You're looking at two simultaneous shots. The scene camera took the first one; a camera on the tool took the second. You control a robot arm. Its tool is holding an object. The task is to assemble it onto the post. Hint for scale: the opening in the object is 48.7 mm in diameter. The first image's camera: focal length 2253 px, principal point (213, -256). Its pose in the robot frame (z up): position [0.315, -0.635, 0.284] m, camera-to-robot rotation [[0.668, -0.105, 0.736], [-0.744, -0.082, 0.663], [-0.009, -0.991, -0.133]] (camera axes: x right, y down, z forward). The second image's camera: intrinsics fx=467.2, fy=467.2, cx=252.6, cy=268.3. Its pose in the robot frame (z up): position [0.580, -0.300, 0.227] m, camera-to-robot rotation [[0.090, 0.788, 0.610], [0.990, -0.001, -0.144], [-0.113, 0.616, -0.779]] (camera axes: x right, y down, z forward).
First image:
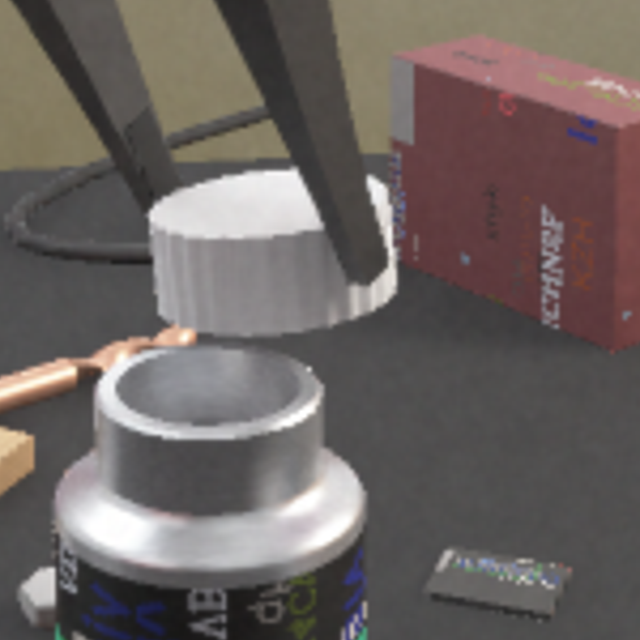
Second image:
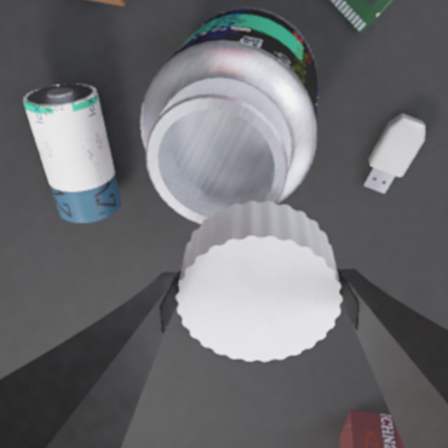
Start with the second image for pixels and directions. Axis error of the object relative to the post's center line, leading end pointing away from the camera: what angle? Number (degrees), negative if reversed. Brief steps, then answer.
Leading end at (258, 266)
20 mm back along its center line: (259, 302)
If it were straight, that would be at (252, 303)
The difference has a component of 2.3 px nearer to the camera
At about 2.25 px/mm, that's 2.3 / 2.25 = 1.0 mm
Its tail end leans asin(1.0 / 20) = 3° that way, so its leading end points further from the camera
Answer: 3
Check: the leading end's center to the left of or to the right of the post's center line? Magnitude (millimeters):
22.5 mm right
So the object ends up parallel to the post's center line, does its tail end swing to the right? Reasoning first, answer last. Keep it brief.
Leading end at (258, 266)
20 mm back along its center line: (259, 302)
If it were straight, that would be at (252, 303)
The difference has a component of 6.4 px to the right
At about 3.04 px/mm, that's 6.4 / 3.04 = 2.1 mm
Its tail end leans asin(2.1 / 20) = 6° that way, so its leading end points to the left
Answer: no
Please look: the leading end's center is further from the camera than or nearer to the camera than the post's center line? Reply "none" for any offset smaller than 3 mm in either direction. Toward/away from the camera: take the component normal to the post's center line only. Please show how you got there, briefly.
The second image: leading end at (258, 266), post at (215, 168)
The first image: leading end at (277, 294), post at (208, 385)
Let g be the gap along the axis, d the offset away from the second image's camera, and s the offset to the right in the second image
s ≈ 22.5 mm
In the second image it looks 26.4 mm out along the axis: 0.47 g + 0.87 d - 0.13 s = 26.4
In the first image it looks 19.3 mm out along the axis: 0.92 g + 0.19 d + 0.35 s = 19.3
Solving: g = 6.1 mm, d = 30.4 mm
Answer: further
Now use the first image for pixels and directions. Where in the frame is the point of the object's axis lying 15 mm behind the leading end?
(270, 229)
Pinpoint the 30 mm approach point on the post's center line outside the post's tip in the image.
(206, 247)
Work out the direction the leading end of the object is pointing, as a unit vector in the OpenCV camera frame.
[0.10, 0.99, 0.07]
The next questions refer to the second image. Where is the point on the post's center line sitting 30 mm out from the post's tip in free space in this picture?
(197, 216)
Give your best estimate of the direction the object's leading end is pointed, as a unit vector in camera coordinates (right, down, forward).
[0.00, -0.60, 0.80]
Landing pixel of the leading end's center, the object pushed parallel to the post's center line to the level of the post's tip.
(260, 256)
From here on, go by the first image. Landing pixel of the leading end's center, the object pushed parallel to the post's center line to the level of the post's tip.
(277, 320)
